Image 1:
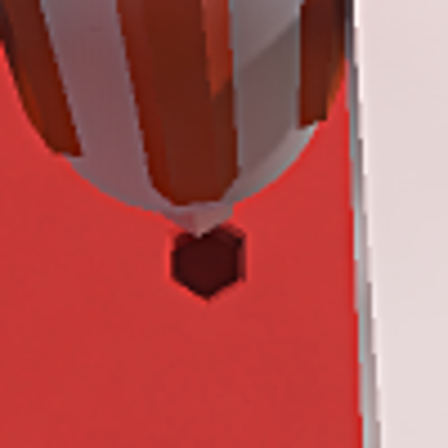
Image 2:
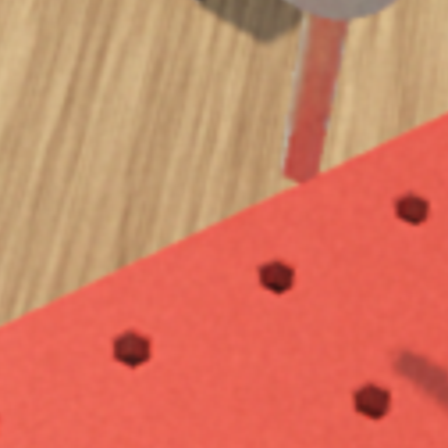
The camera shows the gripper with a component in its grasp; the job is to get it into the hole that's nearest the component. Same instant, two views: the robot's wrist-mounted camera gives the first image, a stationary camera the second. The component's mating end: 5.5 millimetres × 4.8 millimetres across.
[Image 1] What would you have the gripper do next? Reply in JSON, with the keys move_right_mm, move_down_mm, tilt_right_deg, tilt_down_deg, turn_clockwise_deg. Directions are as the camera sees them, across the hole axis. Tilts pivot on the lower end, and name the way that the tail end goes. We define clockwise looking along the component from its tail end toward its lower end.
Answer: {"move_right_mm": 0.0, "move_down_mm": -0.2, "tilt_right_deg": 0, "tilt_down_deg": 0, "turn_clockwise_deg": 0}
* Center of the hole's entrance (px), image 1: x=205, y=257
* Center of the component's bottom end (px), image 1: x=198, y=195
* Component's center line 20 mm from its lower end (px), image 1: x=190, y=131
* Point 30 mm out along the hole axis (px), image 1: x=195, y=176
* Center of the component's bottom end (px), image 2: x=299, y=169
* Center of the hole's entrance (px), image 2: x=278, y=276
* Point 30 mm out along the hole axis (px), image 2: x=303, y=142
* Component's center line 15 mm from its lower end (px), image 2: x=312, y=95
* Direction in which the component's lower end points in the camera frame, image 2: [-0.08, 0.56, 0.82]
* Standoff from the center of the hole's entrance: 24.3 mm
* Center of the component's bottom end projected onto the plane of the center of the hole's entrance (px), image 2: x=279, y=275
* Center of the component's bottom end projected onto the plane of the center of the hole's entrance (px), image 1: x=205, y=259
